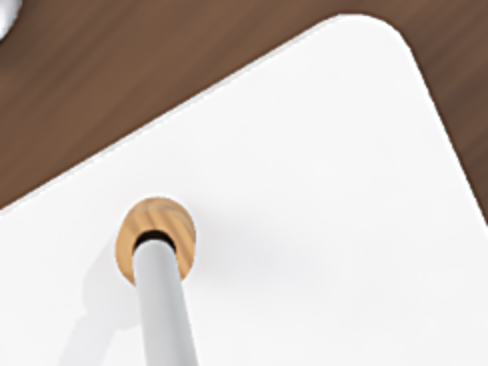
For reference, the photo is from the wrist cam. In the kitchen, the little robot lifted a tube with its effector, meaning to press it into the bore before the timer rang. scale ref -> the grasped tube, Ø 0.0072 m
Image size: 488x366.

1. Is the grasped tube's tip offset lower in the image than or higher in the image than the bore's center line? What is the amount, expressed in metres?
0.000 m
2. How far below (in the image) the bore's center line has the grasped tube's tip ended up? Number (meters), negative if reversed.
0.000
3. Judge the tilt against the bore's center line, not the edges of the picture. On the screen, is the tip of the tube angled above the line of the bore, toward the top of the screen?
Yes
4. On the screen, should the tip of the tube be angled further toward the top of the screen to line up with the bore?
No
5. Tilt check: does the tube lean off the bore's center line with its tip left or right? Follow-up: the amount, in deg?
left, 5.5°
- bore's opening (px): (154, 251)
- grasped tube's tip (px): (154, 261)
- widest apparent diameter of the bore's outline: 44 px
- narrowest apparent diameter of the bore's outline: 42 px
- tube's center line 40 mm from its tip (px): (171, 358)
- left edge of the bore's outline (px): (133, 251)
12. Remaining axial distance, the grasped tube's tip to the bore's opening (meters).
Unclear when looking along the axis: about 0.000 to 0.022 m. A side view would help.
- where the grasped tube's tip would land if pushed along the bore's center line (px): (157, 249)
